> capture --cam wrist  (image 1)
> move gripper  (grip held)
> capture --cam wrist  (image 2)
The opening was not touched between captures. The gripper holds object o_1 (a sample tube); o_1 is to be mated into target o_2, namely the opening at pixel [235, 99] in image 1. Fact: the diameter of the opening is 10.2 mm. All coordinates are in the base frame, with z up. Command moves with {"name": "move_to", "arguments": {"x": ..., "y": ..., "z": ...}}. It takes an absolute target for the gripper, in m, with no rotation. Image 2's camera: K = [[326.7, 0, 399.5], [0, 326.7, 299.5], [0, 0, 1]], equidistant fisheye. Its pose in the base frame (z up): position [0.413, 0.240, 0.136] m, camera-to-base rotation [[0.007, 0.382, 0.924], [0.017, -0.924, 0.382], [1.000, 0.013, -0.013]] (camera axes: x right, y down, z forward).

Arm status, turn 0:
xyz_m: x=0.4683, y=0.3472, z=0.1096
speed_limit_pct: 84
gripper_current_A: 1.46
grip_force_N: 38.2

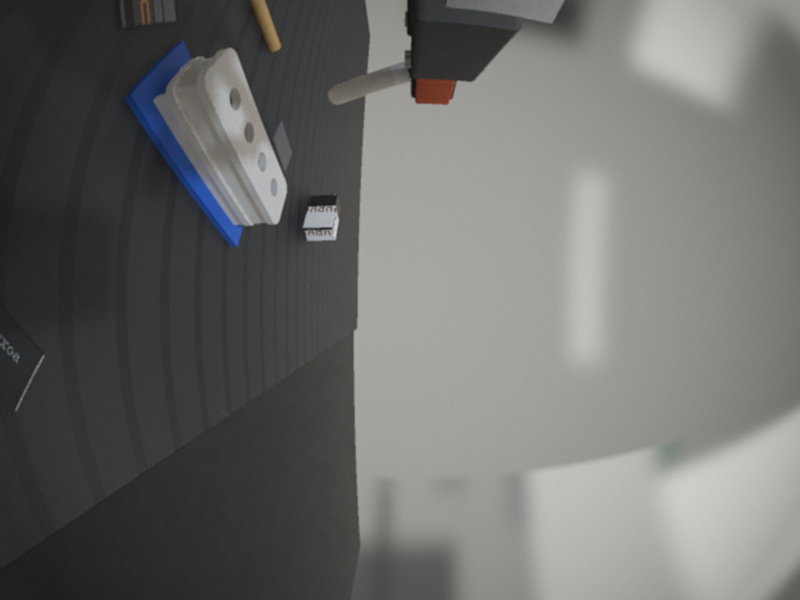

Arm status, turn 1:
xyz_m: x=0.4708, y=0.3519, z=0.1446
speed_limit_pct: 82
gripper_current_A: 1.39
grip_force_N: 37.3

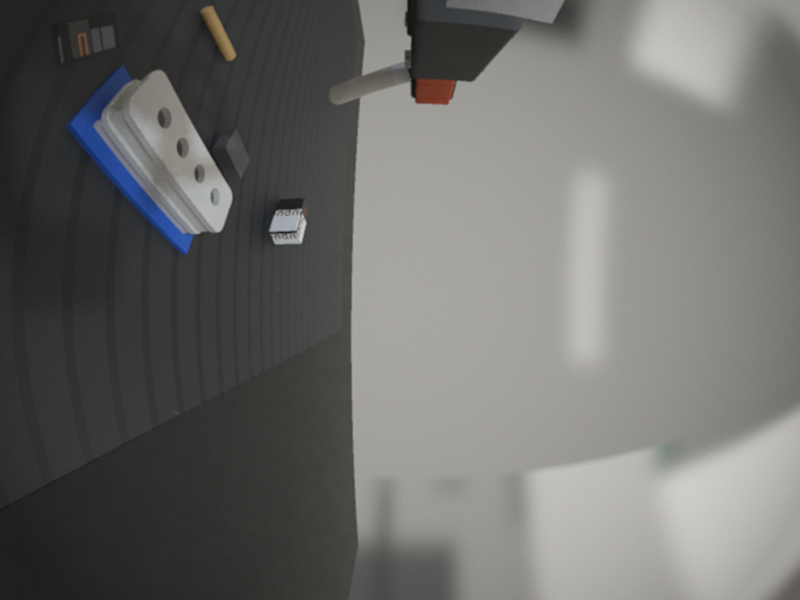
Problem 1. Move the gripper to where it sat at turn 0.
{"name": "move_to", "arguments": {"x": 0.4683, "y": 0.3472, "z": 0.1096}}
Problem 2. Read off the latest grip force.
37.3 N
